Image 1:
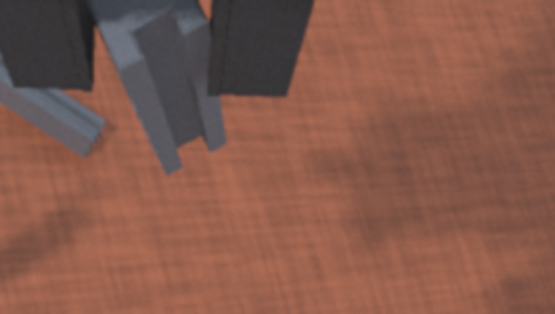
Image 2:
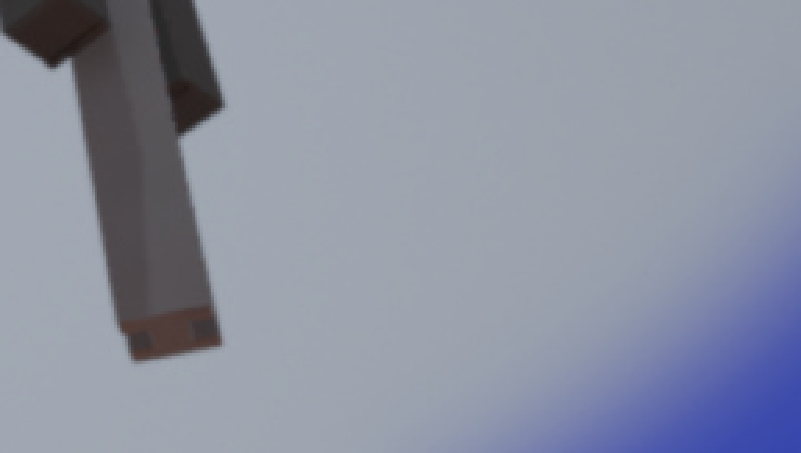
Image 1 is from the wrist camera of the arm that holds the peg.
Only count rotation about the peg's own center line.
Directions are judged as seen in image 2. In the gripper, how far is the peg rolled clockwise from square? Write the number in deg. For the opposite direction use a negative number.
28

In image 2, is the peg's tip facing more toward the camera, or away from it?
toward

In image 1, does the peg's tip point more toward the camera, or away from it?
away

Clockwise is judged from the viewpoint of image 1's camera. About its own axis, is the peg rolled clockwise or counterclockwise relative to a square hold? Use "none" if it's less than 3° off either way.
counterclockwise

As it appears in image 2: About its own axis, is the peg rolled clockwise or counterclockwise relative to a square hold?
clockwise
